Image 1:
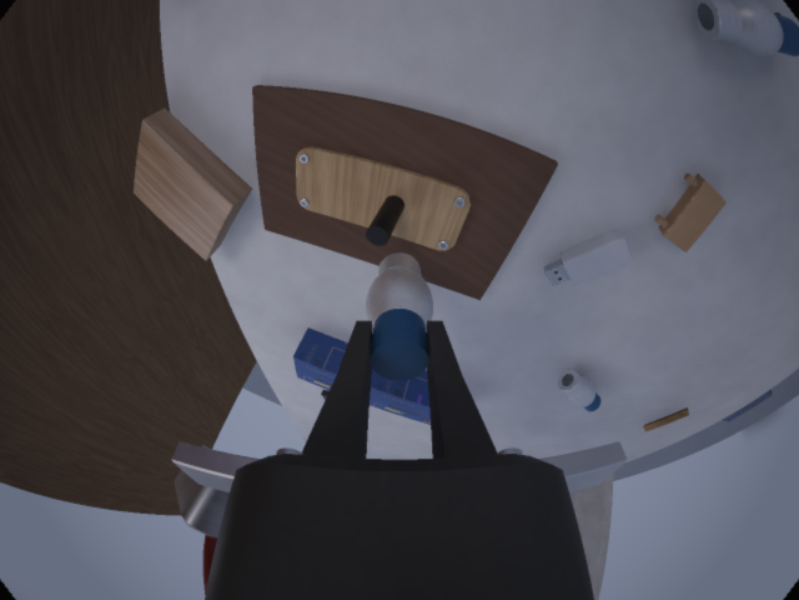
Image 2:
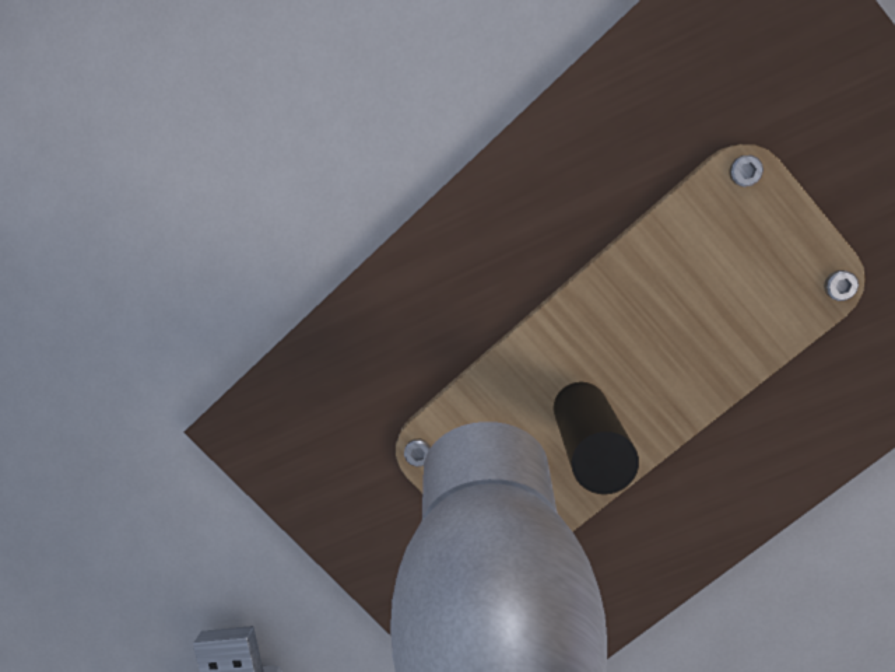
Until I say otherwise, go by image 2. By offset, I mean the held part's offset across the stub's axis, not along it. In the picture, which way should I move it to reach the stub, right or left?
right

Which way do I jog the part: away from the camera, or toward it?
away

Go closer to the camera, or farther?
Farther.

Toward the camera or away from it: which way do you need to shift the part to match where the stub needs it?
Away

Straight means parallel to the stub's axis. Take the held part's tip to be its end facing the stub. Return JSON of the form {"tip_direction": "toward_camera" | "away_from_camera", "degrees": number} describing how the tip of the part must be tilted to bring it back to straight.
{"tip_direction": "away_from_camera", "degrees": 20.5}
